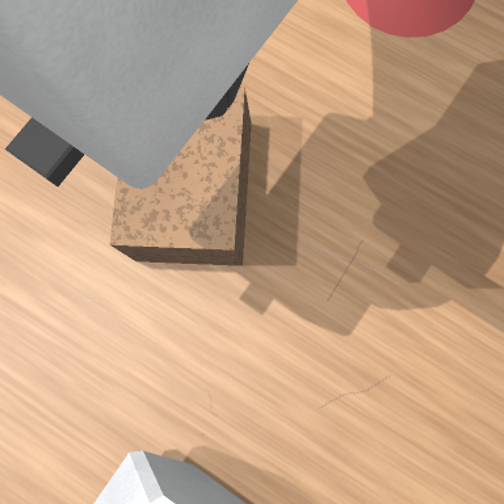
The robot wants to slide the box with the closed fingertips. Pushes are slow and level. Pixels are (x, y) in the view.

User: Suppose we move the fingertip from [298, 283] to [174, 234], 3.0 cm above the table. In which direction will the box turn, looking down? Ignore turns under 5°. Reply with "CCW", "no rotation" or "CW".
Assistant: CW
